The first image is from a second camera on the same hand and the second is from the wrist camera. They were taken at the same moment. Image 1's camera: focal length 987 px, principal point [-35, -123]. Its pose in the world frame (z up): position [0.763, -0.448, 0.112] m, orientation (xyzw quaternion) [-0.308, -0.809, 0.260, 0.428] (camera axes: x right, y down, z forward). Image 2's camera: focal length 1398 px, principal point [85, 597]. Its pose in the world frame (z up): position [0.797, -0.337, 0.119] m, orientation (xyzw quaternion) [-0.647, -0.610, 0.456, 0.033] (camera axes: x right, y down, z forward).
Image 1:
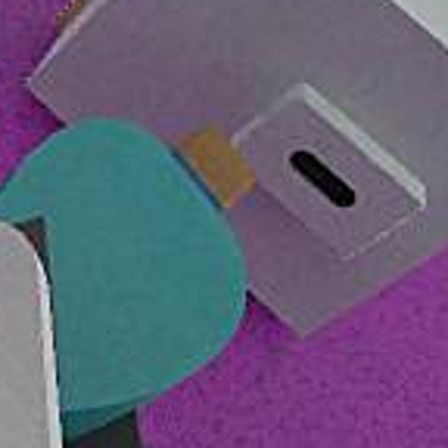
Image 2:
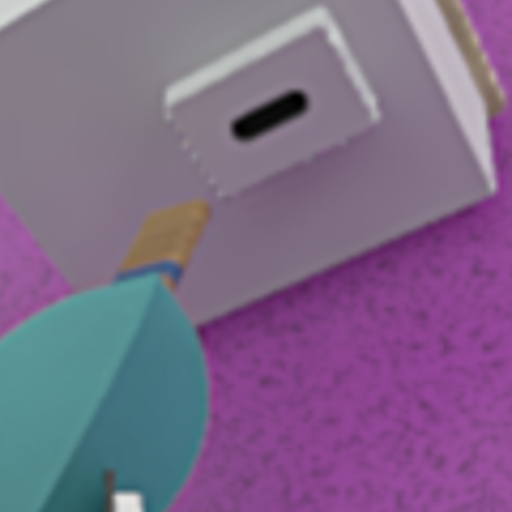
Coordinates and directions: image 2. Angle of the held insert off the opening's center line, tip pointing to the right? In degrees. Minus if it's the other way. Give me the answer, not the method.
+14
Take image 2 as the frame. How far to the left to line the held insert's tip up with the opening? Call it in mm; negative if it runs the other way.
-11.1
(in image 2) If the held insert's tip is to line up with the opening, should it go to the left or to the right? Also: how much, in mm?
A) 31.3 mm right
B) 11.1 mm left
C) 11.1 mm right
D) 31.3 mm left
C
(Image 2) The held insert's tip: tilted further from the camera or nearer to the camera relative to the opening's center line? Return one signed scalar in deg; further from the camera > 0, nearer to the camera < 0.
-8
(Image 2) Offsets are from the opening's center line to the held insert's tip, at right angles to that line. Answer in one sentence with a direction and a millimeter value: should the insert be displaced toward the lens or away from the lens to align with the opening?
It should be displaced 10.5 mm toward the lens.
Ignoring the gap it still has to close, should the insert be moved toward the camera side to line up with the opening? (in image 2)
Yes
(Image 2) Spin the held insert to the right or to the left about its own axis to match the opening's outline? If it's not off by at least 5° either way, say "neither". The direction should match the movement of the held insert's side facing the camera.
neither
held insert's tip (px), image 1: [227, 154]
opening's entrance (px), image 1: [322, 179]
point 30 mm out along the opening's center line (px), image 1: [300, 309]
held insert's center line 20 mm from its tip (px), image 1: [172, 201]
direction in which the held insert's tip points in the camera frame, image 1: [0.59, -0.09, 0.80]
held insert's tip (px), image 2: [179, 214]
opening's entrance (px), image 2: [269, 116]
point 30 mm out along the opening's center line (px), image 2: [261, 241]
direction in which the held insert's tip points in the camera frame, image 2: [0.36, -0.78, 0.51]
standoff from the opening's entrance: 9.7 mm
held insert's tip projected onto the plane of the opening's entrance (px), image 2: [184, 176]
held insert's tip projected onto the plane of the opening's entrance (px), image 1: [238, 121]
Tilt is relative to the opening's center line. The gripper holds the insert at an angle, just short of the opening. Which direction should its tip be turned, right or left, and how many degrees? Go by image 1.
Left, 13 degrees
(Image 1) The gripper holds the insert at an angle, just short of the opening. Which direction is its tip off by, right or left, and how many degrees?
Right, 13 degrees
